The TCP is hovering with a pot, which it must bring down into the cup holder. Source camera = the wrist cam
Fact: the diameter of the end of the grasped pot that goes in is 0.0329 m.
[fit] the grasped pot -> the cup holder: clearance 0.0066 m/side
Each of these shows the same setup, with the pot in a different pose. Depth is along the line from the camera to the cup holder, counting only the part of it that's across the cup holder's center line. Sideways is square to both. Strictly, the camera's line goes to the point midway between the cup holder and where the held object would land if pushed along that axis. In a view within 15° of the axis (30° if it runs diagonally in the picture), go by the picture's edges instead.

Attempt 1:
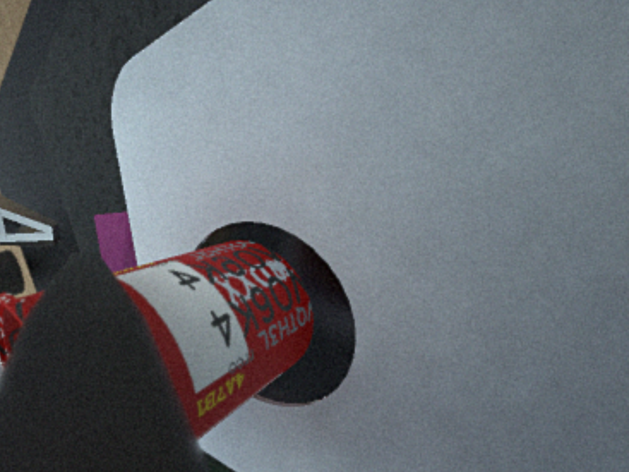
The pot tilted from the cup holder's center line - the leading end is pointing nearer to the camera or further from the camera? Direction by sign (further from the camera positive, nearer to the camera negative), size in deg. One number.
0
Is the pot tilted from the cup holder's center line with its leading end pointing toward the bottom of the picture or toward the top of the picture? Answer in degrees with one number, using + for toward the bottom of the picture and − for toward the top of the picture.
0
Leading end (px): (245, 308)

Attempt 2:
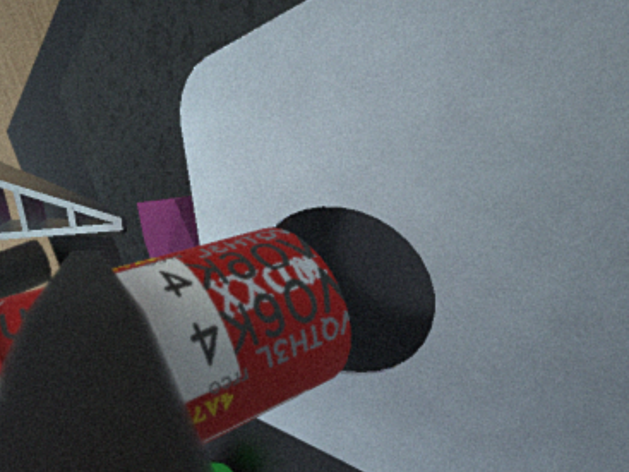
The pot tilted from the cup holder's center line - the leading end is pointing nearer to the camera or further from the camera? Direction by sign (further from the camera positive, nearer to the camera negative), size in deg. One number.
-14
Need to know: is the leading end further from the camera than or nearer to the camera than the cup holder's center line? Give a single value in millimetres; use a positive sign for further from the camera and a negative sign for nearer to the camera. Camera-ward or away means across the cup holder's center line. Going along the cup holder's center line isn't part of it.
-14.5
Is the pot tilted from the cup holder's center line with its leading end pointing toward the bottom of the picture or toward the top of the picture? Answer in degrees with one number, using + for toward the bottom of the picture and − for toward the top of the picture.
8
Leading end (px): (283, 307)

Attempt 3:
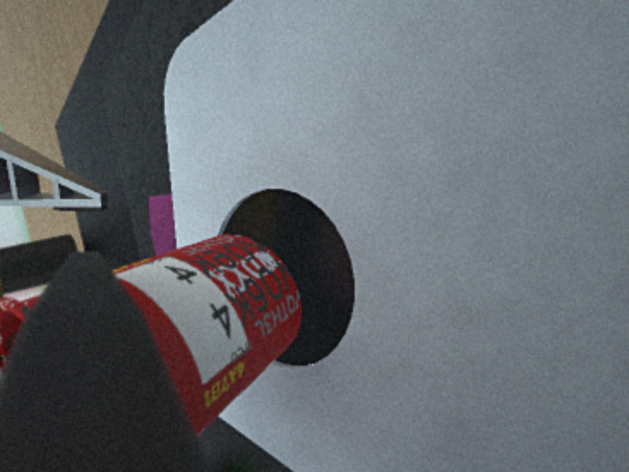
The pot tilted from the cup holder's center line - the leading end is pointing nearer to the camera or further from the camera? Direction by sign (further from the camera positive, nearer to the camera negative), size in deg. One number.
12
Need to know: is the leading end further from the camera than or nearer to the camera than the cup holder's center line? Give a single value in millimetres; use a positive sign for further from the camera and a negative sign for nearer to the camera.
-1.7
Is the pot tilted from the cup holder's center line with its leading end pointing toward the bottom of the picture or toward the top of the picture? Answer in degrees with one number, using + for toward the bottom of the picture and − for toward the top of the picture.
-11
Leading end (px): (234, 300)

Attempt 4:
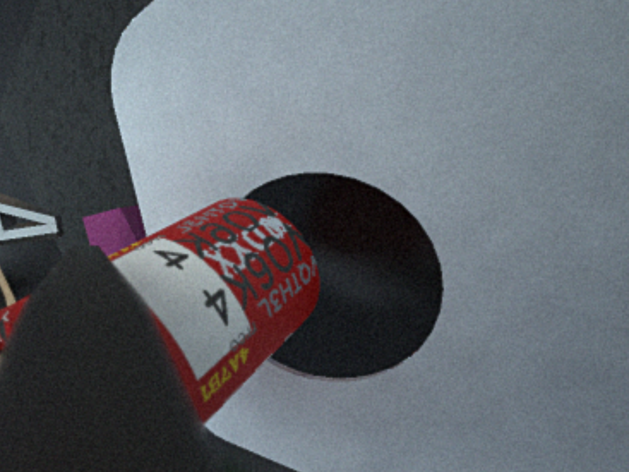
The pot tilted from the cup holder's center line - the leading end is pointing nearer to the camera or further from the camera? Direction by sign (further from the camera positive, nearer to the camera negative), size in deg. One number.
-11
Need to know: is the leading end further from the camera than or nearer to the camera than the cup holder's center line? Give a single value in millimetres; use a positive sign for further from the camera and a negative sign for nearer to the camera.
5.2
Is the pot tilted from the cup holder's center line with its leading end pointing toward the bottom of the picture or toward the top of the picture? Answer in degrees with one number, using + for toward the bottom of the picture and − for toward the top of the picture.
-4
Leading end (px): (247, 268)

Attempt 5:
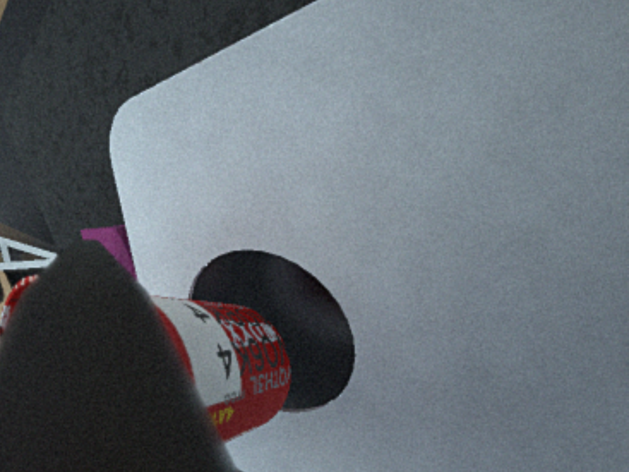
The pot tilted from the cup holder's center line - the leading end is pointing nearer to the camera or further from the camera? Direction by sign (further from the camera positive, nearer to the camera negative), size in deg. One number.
14
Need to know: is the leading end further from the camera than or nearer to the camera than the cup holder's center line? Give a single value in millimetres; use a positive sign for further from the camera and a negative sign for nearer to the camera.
5.5
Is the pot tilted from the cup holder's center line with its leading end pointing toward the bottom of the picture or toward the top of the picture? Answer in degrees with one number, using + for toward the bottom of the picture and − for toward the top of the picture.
16
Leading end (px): (228, 366)
